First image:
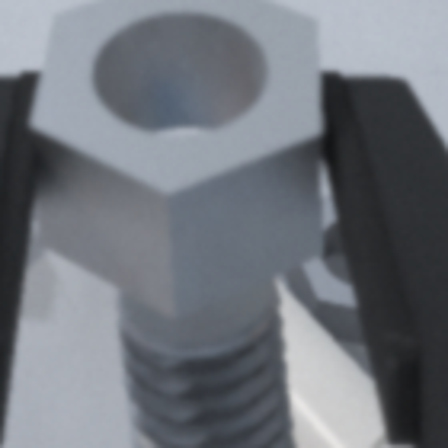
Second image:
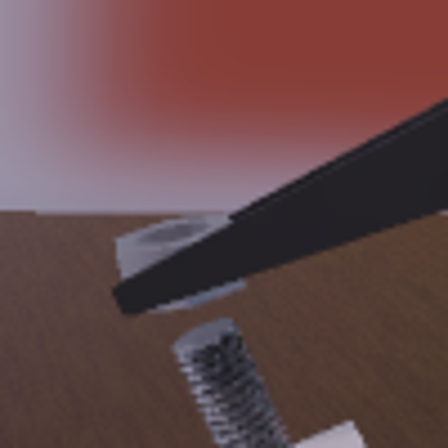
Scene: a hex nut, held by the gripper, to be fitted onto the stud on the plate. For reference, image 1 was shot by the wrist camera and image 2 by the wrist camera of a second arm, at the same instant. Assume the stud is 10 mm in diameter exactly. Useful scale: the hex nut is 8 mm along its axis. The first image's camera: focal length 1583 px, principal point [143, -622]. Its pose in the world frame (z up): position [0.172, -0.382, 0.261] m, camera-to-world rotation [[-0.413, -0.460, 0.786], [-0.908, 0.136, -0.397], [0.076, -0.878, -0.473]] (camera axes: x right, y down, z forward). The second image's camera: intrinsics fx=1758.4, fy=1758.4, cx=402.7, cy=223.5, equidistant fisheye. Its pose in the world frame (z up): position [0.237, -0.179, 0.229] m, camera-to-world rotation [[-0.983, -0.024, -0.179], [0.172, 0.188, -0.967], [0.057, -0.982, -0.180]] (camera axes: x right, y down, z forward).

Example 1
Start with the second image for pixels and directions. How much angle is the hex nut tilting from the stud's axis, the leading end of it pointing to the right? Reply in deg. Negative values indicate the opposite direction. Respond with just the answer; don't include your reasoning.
-11
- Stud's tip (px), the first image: [196, 290]
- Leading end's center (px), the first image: [185, 191]
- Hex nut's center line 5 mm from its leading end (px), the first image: [182, 120]
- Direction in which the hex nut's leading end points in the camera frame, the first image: [0.05, 0.96, 0.28]
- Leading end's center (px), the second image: [186, 292]
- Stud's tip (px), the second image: [203, 333]
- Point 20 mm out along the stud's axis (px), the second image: [146, 202]
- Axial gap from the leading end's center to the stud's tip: 6 mm
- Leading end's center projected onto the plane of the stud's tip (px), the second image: [204, 333]
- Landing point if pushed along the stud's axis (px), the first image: [196, 290]
